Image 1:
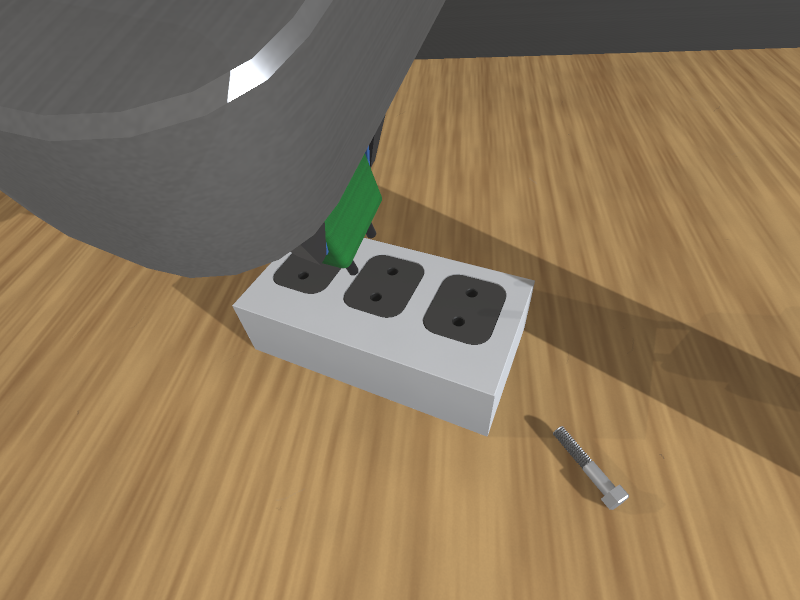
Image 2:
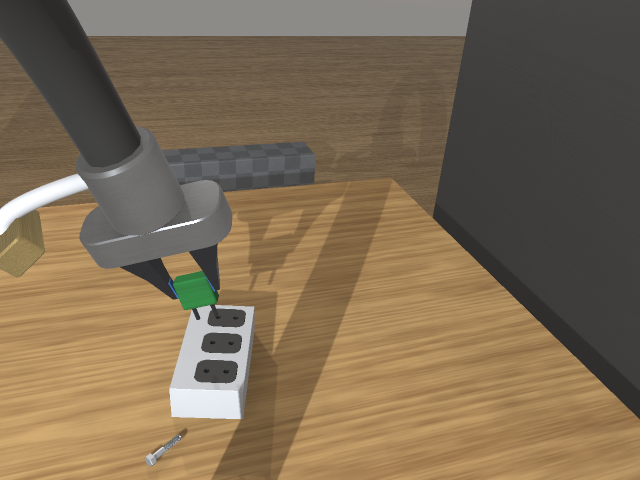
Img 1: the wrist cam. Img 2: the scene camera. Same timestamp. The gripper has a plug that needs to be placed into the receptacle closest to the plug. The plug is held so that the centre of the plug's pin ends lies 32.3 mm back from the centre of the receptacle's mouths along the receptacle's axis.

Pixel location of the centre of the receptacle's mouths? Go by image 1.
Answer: x=384, y=283
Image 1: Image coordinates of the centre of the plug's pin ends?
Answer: x=363, y=252
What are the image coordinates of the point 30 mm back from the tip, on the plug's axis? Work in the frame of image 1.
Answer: x=339, y=209
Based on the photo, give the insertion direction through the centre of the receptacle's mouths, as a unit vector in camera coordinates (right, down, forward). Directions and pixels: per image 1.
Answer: [0.07, 0.67, 0.74]
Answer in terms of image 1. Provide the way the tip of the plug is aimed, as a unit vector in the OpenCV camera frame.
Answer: [0.21, 0.43, 0.88]
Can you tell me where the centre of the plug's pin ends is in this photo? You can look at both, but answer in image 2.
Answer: x=207, y=317
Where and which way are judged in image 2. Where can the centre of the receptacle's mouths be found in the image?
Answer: x=221, y=342
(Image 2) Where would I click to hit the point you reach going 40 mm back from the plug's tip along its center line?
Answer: x=194, y=284
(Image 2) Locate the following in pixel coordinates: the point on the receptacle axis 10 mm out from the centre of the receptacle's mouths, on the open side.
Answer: x=221, y=335
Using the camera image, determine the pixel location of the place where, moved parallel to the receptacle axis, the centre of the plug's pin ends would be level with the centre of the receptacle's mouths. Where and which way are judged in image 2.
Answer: x=208, y=342
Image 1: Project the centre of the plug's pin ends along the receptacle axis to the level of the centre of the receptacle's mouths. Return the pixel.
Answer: x=371, y=303
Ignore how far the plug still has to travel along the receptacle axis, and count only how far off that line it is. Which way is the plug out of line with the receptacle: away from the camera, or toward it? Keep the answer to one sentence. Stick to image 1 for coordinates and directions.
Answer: It is out of line toward the camera.
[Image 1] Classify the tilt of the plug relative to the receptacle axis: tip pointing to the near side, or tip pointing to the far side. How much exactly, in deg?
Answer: Far side, 14°
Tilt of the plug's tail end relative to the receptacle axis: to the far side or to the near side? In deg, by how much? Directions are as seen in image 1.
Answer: Near side, 14°
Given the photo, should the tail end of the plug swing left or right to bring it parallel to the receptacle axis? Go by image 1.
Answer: Right
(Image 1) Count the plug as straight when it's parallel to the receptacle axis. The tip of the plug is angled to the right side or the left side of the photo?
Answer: It is angled to the right side.
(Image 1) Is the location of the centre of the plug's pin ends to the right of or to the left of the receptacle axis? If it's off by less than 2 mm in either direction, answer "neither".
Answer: Left
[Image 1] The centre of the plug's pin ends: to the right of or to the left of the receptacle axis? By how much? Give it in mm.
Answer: Left, 7.6 mm
